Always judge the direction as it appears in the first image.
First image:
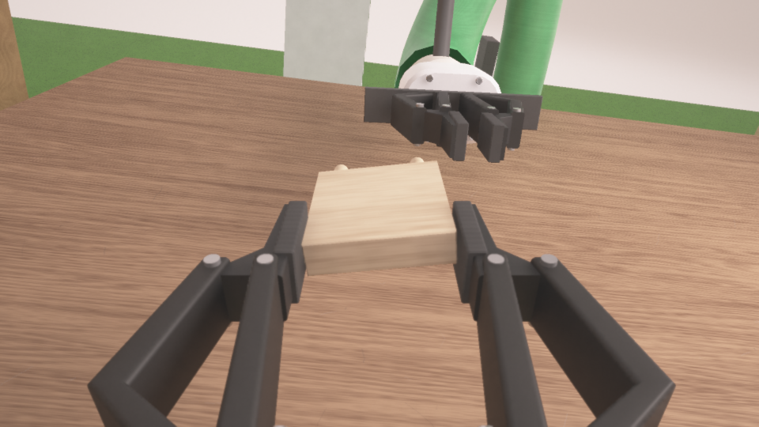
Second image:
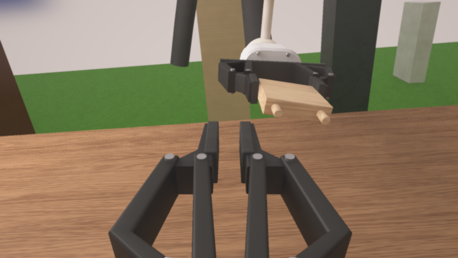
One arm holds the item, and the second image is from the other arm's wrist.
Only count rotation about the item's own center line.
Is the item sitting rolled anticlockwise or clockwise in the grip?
Anticlockwise
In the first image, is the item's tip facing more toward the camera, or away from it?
Away
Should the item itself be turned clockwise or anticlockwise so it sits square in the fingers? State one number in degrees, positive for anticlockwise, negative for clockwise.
-6
